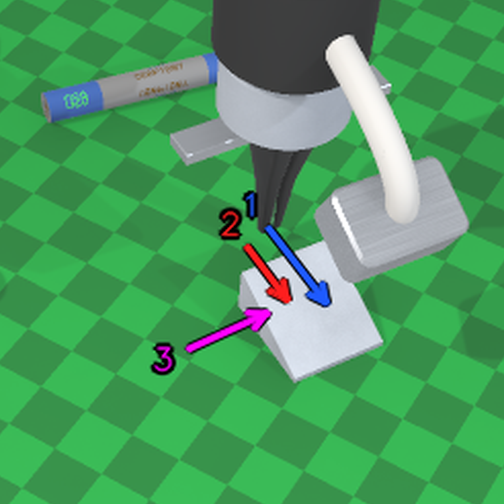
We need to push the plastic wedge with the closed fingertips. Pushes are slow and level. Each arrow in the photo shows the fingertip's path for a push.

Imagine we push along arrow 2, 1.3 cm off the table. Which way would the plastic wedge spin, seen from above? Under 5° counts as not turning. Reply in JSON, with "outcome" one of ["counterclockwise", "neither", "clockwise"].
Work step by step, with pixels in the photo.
The push goes from [247, 247] to [286, 299].
In the photo, it goes mostly down.
The center of mass is at [303, 304]. Projected to the push's height, it's at [305, 297].
The push's line passes left of the center of mass.
Pushing down, left of the center of mass, turns it counterclockwise.
Answer: {"outcome": "counterclockwise"}
